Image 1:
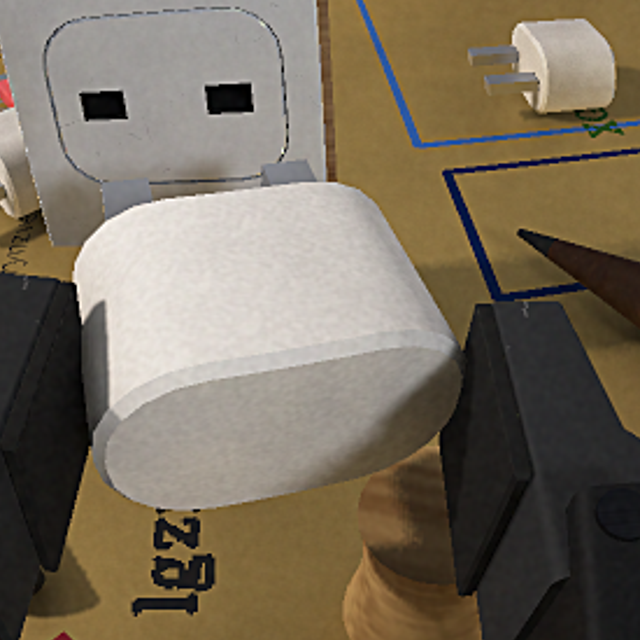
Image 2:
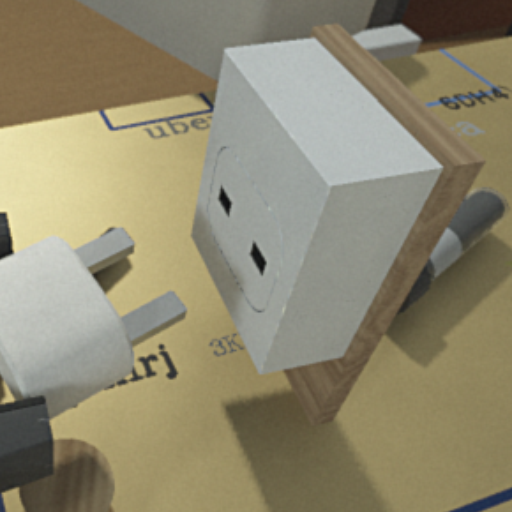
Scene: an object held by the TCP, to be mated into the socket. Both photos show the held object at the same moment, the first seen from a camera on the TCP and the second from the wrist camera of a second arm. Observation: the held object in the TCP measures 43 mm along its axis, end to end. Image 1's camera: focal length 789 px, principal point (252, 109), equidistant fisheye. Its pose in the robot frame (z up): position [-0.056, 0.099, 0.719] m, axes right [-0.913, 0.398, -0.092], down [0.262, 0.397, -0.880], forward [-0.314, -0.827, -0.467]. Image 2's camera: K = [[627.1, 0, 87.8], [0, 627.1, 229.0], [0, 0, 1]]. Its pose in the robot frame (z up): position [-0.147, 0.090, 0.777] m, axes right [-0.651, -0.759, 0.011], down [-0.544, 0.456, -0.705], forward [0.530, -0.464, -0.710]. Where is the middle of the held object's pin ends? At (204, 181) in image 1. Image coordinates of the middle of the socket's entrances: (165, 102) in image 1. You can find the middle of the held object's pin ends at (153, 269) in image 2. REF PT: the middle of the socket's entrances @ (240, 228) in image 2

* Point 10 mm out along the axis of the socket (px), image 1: (155, 131)
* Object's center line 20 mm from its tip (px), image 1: (237, 279)
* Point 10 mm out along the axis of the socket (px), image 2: (205, 234)
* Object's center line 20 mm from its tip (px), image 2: (83, 306)
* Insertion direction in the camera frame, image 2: [0.97, -0.16, 0.17]
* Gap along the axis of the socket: 27.8 mm
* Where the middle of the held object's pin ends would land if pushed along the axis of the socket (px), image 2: (258, 251)
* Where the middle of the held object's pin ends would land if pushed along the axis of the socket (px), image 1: (223, 89)

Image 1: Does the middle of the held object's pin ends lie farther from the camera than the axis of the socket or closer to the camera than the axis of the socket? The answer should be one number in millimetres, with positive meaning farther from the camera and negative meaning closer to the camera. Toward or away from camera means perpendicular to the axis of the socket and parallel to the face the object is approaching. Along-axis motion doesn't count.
-5.4

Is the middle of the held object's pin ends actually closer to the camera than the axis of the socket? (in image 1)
Yes

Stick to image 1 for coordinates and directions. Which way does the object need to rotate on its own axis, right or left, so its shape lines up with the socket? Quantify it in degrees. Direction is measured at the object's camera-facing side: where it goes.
7° left
